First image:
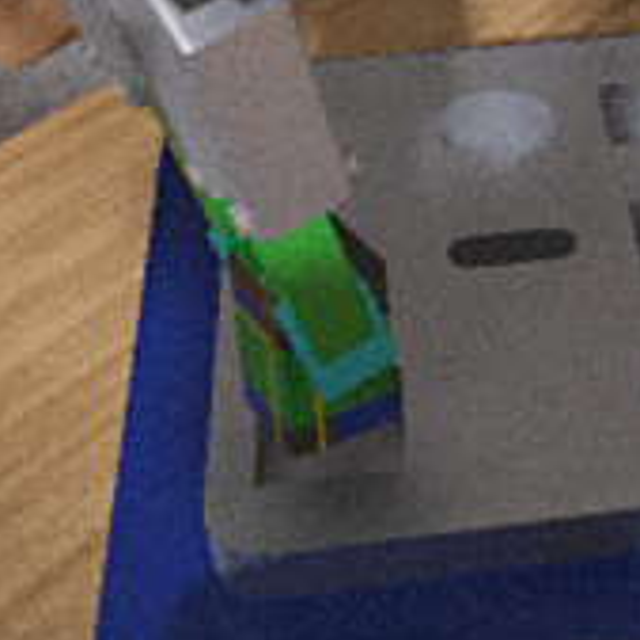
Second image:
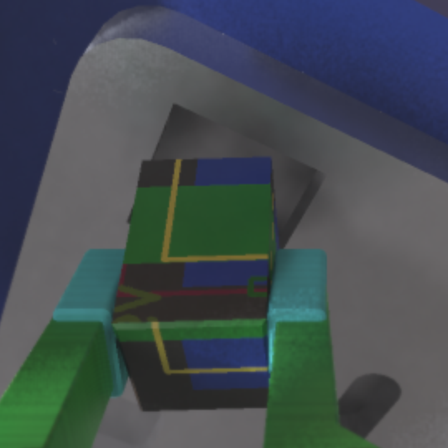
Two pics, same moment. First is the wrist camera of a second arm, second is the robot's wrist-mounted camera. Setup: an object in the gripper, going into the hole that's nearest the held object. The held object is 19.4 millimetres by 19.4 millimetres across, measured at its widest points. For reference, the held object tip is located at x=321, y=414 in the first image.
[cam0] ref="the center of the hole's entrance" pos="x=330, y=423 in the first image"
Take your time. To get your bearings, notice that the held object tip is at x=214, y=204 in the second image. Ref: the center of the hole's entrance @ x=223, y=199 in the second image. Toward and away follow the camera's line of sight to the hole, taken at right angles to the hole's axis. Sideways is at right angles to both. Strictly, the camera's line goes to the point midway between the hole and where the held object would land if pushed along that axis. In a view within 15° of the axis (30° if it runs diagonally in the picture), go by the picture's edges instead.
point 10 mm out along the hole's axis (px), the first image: x=323, y=382
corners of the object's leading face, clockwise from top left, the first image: x=250, y=406, x=345, y=372, x=392, y=422, x=294, y=459
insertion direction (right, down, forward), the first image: [-0.02, 0.79, 0.62]
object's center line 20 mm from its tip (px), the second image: x=205, y=298
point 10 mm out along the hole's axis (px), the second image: x=210, y=237
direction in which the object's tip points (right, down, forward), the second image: [-0.03, -0.76, 0.65]
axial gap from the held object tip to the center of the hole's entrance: 3.6 mm
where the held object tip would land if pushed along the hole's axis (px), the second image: x=219, y=191
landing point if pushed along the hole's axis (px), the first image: x=323, y=428
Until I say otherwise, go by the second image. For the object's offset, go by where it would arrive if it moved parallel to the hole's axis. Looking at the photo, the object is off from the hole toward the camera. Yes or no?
Yes
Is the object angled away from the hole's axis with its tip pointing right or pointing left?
left
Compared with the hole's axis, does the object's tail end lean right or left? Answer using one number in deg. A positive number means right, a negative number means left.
8.9
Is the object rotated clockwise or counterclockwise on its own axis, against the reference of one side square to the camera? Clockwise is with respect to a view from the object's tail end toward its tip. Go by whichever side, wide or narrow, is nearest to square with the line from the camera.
counterclockwise
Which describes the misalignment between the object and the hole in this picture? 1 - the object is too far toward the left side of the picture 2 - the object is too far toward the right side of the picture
1
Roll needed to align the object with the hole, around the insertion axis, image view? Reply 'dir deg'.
cw 26.5
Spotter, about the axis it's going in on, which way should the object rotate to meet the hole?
Clockwise
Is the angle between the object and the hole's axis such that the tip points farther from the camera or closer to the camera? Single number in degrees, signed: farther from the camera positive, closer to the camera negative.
-3.4
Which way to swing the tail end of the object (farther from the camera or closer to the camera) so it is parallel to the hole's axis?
closer
